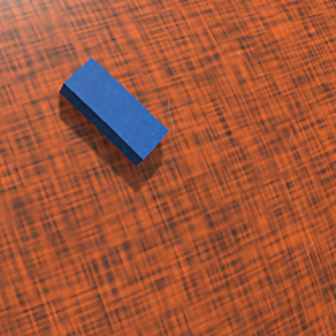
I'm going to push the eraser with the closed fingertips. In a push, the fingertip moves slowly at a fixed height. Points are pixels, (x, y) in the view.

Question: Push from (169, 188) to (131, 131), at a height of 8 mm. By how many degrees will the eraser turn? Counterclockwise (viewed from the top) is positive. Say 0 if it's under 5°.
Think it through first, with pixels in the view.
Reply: In the view, it goes mostly up.
The center of mass is at (114, 111).
The push's line passes through the center of mass.
Pushing up, through the center of mass, slides it with almost no turn.
Answer: 0
